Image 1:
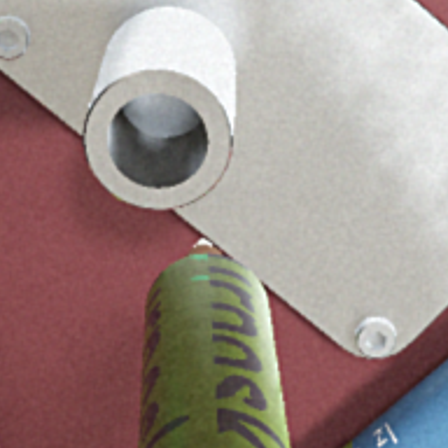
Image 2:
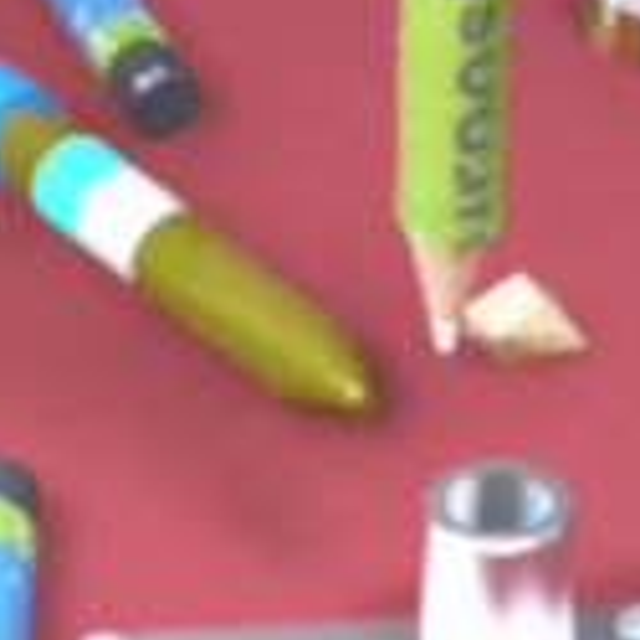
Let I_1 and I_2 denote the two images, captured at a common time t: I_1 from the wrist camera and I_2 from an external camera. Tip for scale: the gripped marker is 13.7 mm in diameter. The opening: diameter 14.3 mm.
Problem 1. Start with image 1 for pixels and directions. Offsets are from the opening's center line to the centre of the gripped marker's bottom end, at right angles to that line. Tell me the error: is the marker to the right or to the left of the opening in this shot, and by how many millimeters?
To the right, 7.5 millimeters
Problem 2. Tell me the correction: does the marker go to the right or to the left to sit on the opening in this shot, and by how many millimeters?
To the left, 7.5 millimeters
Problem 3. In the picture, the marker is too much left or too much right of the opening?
Too much right
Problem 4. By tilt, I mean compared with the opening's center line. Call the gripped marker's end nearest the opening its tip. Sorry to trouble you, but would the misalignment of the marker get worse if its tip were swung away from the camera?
Yes
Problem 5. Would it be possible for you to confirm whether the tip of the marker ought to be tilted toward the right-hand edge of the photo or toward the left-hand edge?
It ought to be tilted toward the right-hand edge.
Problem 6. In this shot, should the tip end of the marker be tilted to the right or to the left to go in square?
It should be tilted to the right.
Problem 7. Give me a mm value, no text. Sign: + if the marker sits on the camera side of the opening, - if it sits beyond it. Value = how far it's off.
-2.7
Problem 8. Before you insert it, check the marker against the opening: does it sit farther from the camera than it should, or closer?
Farther
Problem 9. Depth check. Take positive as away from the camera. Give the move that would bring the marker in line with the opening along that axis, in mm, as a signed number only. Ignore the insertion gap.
-2.7
